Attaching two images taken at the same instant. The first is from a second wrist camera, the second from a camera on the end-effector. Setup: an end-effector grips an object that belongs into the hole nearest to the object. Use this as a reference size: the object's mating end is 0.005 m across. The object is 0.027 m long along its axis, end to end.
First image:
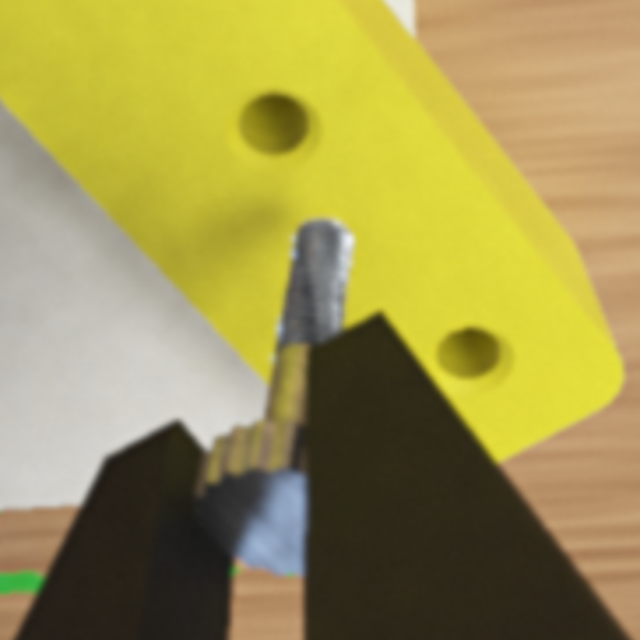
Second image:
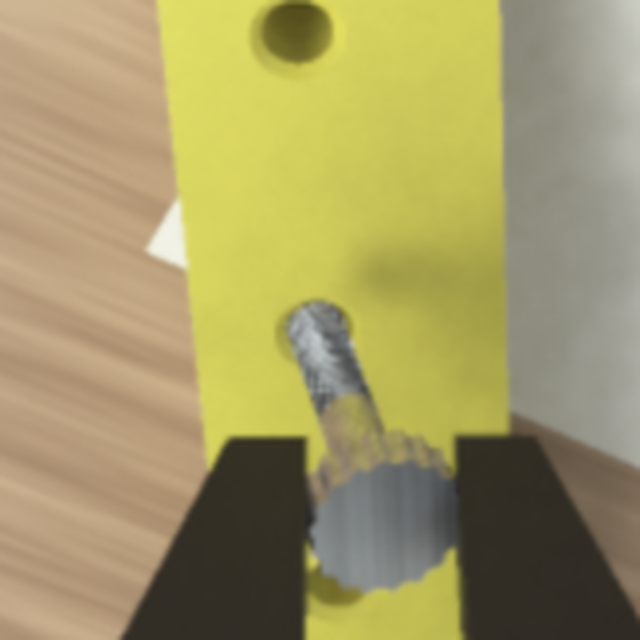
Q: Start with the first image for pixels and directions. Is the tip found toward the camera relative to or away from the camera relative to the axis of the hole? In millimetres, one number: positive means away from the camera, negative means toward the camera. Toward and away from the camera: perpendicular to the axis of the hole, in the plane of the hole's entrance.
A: 6
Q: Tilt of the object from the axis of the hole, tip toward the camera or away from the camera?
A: toward
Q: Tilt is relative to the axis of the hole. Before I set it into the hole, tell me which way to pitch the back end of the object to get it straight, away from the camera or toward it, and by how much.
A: Toward the camera by 9°
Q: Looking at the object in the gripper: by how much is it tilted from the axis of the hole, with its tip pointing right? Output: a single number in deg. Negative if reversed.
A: 9
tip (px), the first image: (324, 237)
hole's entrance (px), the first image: (274, 130)
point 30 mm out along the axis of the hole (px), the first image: (281, 354)
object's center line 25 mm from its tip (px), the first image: (285, 493)
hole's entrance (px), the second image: (319, 335)
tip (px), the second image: (314, 324)
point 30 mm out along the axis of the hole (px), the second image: (312, 571)
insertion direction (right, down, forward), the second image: [0.01, -0.42, 0.91]
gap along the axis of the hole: 8 mm
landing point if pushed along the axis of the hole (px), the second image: (316, 272)
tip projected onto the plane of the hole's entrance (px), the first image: (319, 187)
